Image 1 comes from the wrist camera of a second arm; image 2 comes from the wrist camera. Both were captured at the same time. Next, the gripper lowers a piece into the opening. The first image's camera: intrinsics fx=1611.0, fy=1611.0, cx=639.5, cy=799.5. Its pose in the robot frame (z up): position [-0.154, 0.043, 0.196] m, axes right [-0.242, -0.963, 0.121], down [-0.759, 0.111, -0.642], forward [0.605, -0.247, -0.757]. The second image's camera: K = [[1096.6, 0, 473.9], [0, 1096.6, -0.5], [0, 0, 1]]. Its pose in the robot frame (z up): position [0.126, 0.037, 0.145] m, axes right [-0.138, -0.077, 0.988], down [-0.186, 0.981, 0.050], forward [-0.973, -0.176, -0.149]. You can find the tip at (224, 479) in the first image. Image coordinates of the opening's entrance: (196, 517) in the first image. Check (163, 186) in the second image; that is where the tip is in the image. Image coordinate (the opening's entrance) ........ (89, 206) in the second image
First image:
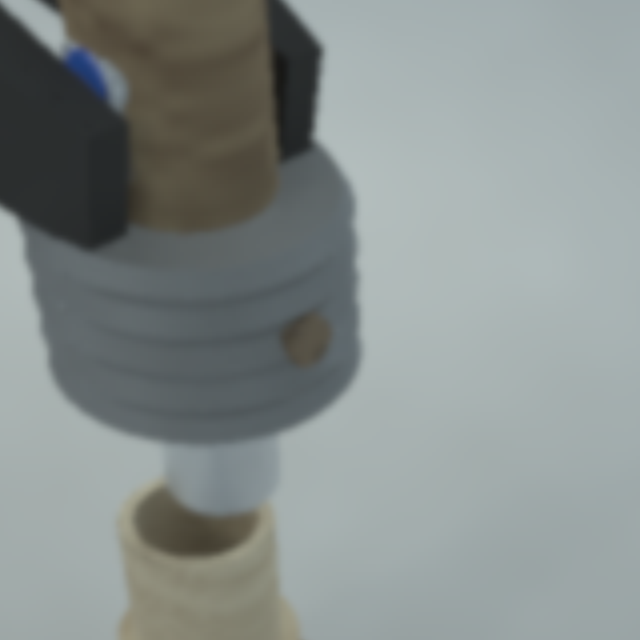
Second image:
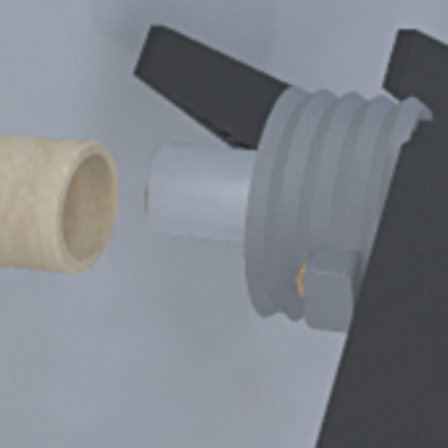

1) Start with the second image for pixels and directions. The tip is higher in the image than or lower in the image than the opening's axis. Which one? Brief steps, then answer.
Tip at (163, 186), opening at (89, 206)
Gap along the axis ≈ 8.1 mm
Pushed straight in, it lands at (106, 182)
Its miss has a component of 26.0 px up in the image
Scale that way ≈ 7.77 px/mm
Offset = 26.0 / 7.77 = 3.3 mm
Answer: higher
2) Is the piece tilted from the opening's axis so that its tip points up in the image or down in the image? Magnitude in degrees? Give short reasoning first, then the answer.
Tip at (163, 186)
20 mm back along its center line: (309, 202)
If it were straight, that would be at (309, 198)
The difference has a component of 3.9 px down in the image
At about 7.85 px/mm, that's 3.9 / 7.85 = 0.5 mm
Its rear end leans asin(0.5 / 20) = 1° that way, so its tip points up in the image
Answer: 1° up
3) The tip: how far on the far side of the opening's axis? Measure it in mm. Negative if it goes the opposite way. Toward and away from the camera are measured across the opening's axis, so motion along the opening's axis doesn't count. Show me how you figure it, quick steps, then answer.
The second image: tip at (163, 186), opening at (89, 206)
The first image: tip at (224, 479), opening at (196, 517)
Let g be the gap along the axis, d the offset away from the second image's camera, and s the offset downward in the second image
s ≈ -3.3 mm
In the second image it looks 8.9 mm out along the axis: 0.89 g + 0.45 d + 0.01 s = 8.9
In the first image it looks 3.8 mm out along the axis: 0.76 g - 0.64 d + 0.01 s = 3.8
Solving: g = 8.2 mm, d = 3.7 mm
Answer: +3.7
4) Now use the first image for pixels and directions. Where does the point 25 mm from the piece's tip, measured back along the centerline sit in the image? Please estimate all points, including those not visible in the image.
(197, 271)
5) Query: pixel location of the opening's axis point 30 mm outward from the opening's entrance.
(169, 275)
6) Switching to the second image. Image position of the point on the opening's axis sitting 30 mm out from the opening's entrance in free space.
(312, 225)
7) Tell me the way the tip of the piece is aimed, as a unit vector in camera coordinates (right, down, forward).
[-0.99, -0.08, 0.14]
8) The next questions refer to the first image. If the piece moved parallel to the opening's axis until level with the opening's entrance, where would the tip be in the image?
(229, 538)
